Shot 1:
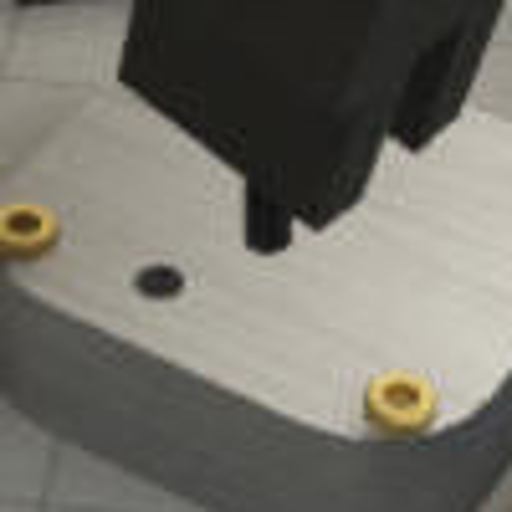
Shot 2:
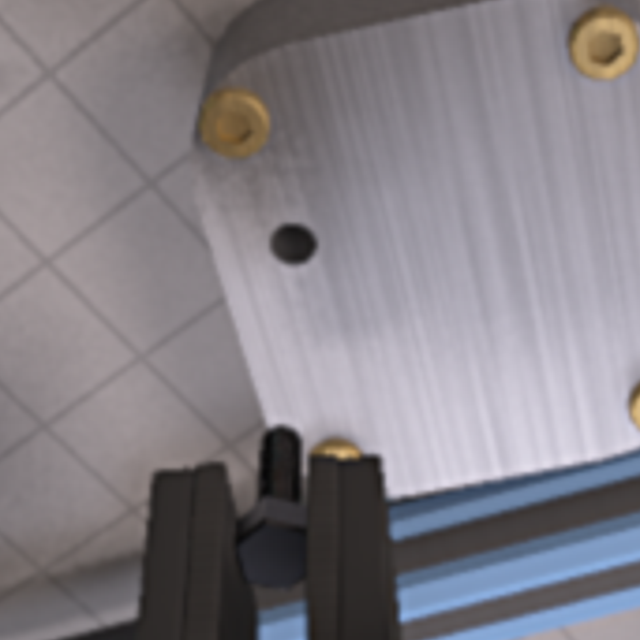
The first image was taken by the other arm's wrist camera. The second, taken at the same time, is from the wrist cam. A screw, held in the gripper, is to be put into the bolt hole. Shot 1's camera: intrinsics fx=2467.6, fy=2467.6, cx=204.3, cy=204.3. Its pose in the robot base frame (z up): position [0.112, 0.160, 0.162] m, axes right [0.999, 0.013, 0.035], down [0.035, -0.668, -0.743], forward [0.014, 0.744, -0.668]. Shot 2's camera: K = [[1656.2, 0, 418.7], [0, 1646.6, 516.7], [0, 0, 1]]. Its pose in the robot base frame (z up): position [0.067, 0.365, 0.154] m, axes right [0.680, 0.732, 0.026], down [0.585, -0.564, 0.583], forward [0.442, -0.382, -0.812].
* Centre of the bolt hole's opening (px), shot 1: (159, 282)
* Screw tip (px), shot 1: (268, 241)
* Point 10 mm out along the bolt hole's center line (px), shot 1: (162, 195)
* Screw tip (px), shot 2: (281, 443)
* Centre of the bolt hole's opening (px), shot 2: (293, 244)
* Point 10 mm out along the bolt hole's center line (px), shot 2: (289, 296)
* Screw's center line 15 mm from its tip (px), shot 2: (277, 526)
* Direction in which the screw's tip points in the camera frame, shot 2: [-0.05, -0.49, 0.87]
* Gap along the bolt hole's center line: 13.9 mm
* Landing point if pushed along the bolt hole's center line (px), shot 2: (287, 364)
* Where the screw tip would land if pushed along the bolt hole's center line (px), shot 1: (259, 364)
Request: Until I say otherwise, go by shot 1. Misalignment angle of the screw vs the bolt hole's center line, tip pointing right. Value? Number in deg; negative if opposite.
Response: 4
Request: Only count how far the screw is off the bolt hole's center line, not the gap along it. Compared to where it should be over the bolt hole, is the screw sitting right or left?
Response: right
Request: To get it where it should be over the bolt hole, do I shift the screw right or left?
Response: left
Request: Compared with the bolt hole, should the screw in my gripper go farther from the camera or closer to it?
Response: It should go farther from the camera.
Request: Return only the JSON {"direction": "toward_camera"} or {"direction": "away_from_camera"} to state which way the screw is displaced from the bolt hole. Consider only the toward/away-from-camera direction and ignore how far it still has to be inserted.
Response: {"direction": "toward_camera"}
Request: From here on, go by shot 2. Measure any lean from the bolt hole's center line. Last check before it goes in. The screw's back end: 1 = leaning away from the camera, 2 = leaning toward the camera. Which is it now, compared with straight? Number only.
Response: 2
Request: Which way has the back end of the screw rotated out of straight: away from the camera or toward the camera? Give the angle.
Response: Toward the camera, 6°
